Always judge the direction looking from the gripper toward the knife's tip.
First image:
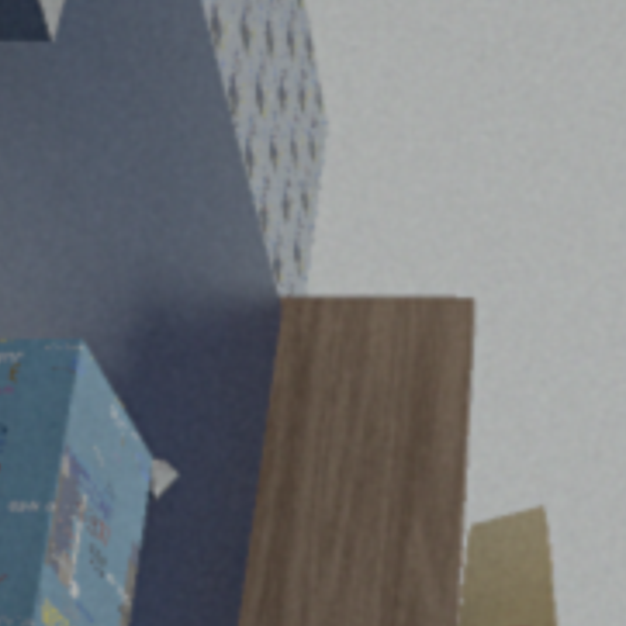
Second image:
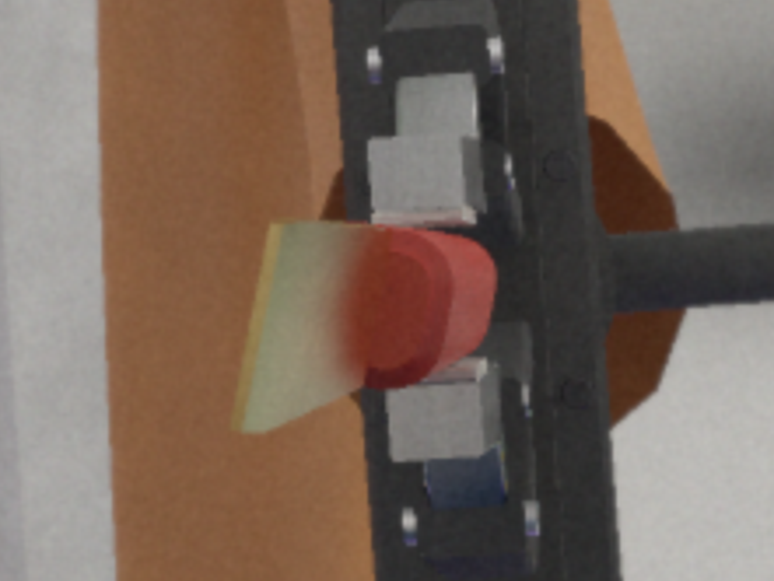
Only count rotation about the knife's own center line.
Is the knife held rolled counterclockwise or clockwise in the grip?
counterclockwise
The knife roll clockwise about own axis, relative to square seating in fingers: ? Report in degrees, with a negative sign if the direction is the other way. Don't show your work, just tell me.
-15.7
